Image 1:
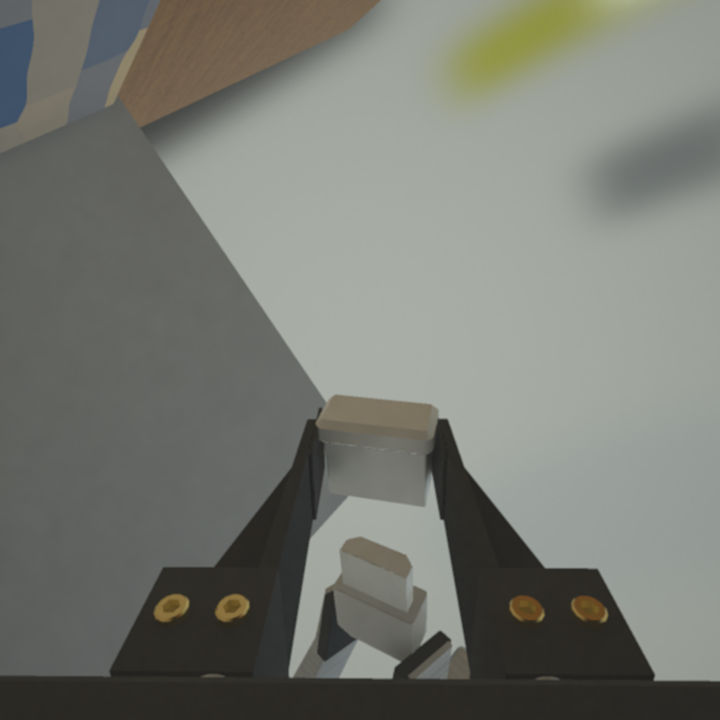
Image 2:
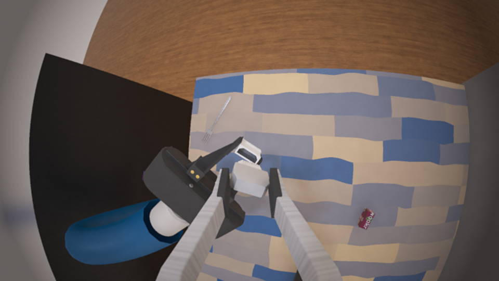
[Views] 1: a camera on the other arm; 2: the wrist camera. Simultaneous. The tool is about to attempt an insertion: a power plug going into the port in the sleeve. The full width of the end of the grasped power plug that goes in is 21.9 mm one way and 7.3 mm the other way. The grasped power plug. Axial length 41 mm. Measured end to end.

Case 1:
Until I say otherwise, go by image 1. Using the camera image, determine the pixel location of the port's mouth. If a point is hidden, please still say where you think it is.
[381, 485]
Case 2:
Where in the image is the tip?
[377, 553]
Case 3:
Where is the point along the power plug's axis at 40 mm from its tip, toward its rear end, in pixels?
[382, 634]
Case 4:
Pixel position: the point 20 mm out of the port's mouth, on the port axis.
[383, 537]
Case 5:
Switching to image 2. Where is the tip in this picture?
[249, 166]
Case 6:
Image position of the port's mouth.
[247, 154]
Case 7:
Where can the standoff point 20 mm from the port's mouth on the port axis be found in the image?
[247, 161]
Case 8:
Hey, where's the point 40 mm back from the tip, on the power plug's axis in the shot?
[249, 187]
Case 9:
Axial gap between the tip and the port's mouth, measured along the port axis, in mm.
28 mm
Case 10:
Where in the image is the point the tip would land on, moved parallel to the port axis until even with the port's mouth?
[249, 156]
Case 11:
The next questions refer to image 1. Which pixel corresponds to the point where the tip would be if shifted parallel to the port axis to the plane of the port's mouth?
[373, 483]
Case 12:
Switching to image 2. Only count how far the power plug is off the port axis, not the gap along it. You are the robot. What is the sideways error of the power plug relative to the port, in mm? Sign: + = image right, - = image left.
+2 mm
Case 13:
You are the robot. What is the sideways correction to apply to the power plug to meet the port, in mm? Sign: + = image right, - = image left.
-2 mm
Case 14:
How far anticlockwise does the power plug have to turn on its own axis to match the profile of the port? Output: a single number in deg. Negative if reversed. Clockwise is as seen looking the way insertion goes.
-14
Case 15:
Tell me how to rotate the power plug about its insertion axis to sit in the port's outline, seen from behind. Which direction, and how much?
Clockwise, 14 degrees
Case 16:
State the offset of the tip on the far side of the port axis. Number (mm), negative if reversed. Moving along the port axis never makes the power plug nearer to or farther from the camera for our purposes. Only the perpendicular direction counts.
1
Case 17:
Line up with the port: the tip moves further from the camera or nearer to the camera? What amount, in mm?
nearer, 1 mm
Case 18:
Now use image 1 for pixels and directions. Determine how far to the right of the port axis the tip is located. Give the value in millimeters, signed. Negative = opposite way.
-2
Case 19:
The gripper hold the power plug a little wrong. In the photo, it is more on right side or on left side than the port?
Left side
